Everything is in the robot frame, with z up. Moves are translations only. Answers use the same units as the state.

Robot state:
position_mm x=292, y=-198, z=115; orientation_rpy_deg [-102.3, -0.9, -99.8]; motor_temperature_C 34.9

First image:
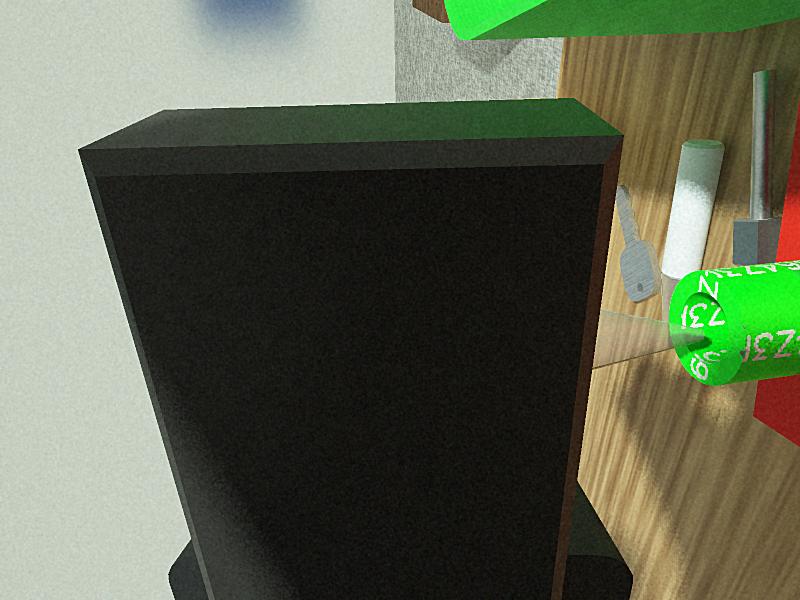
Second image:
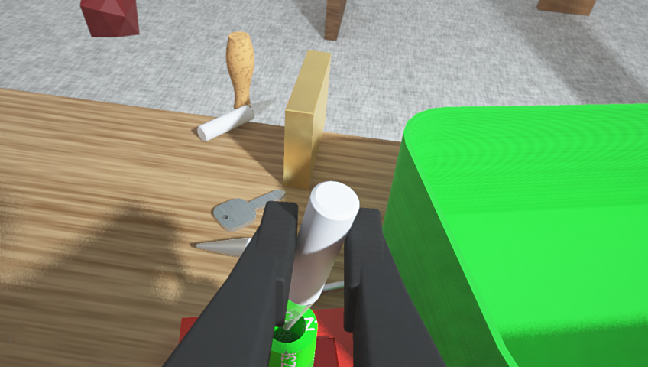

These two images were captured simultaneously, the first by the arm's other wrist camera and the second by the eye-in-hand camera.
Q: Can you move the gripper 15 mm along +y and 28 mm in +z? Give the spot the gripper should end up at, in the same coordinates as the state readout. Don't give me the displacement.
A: x=292, y=-183, z=143
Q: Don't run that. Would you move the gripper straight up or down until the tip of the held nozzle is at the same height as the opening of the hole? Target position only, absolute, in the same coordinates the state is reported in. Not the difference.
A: x=292, y=-198, z=113
